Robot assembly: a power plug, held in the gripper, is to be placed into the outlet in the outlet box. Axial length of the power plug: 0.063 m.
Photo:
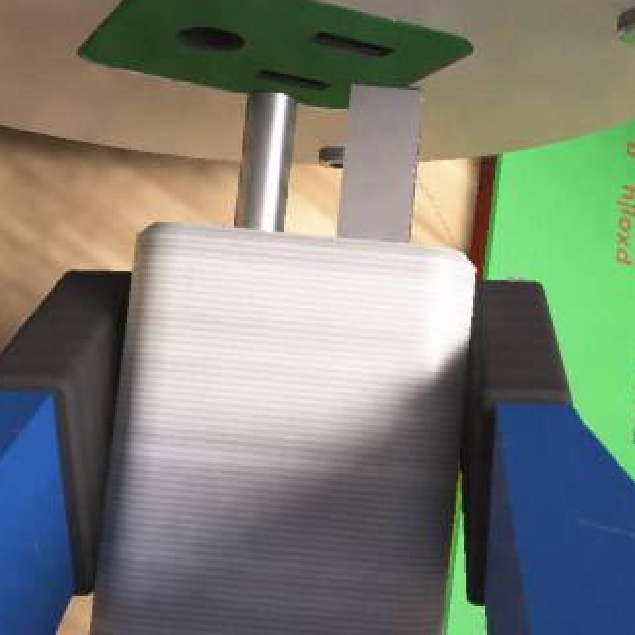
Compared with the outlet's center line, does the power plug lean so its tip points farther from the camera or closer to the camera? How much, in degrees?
Closer, 1°

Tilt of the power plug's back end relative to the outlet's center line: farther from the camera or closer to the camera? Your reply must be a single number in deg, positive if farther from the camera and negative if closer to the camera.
1

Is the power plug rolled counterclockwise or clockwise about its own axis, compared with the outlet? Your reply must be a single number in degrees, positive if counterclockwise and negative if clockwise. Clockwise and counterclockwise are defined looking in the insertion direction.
31

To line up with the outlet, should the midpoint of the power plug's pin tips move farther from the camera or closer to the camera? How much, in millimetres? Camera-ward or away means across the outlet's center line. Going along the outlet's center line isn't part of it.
Closer, 2 mm

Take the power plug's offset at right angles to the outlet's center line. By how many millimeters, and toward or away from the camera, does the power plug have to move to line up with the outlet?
2 mm toward the camera.

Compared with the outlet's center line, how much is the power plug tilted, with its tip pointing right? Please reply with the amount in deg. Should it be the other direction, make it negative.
3

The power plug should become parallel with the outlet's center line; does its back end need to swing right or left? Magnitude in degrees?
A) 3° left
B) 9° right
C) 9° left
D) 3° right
D

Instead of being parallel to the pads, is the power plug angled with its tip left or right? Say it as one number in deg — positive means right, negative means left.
4
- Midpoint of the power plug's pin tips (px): (334, 100)
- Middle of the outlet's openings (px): (271, 52)
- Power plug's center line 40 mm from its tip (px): (290, 526)
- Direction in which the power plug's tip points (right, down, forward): [0.09, -0.99, 0.10]
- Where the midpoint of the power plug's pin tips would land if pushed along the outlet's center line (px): (336, 65)
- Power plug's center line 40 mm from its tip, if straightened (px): (317, 528)
